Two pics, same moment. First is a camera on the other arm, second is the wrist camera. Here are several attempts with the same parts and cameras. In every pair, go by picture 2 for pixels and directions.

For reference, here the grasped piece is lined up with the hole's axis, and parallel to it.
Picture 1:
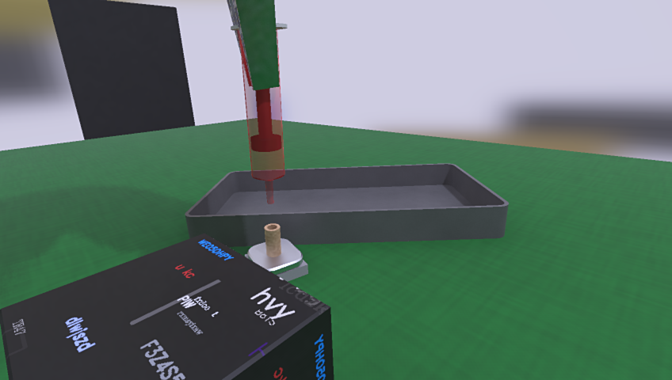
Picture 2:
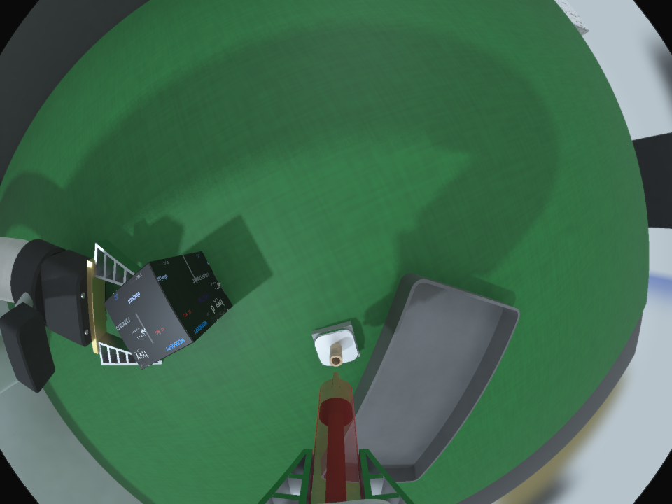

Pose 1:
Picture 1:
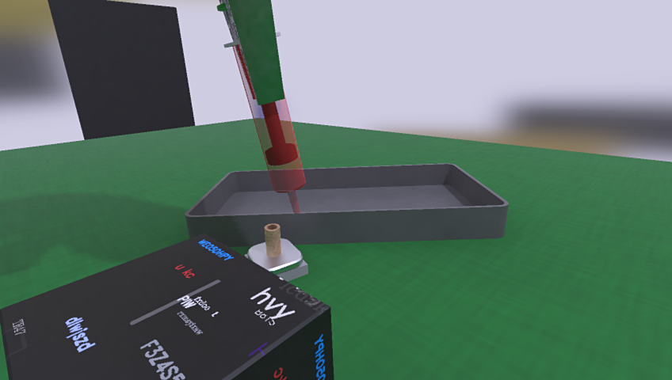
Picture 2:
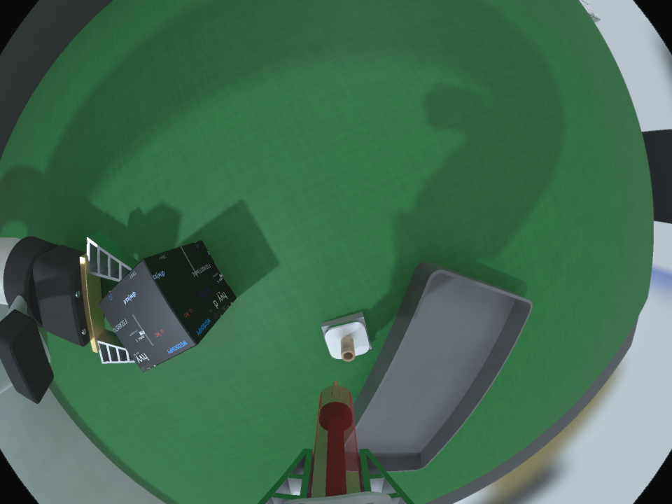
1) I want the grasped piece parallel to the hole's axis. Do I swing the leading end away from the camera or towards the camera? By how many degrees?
11° towards

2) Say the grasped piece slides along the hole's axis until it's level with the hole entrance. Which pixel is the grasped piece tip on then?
(335, 372)

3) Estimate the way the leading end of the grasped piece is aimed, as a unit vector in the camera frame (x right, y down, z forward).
[0.00, 0.00, 1.00]
